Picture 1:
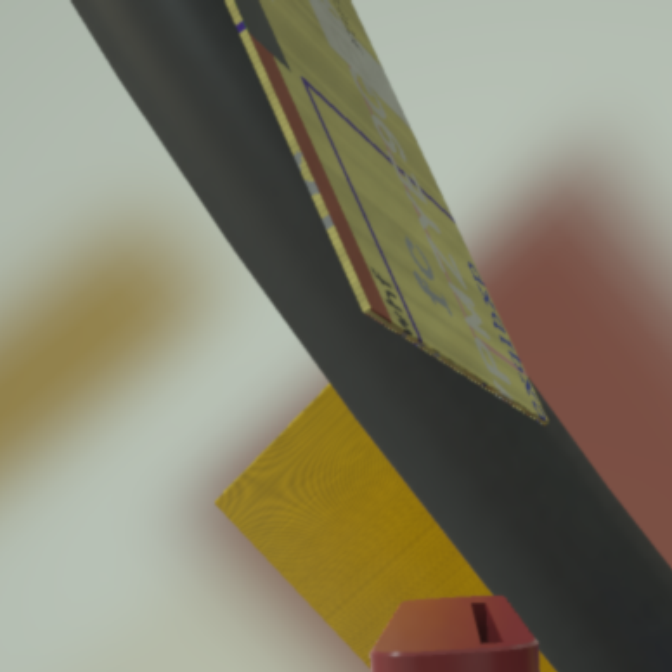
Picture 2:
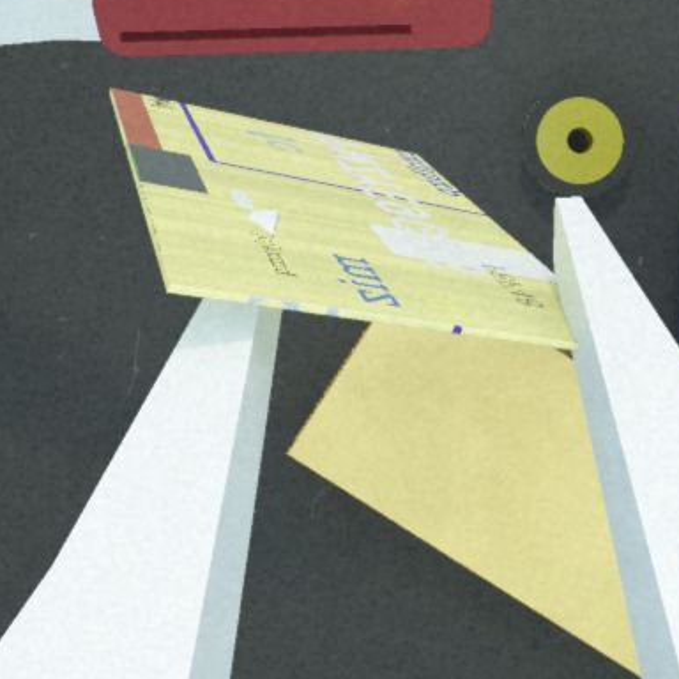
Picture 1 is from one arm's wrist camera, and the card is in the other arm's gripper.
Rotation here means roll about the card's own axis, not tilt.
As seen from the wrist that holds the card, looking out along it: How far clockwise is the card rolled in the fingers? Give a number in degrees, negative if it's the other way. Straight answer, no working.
19
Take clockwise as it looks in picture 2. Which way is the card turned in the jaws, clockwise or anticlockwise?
Clockwise
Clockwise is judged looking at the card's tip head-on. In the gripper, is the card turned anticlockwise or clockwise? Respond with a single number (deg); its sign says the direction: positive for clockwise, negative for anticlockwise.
-19
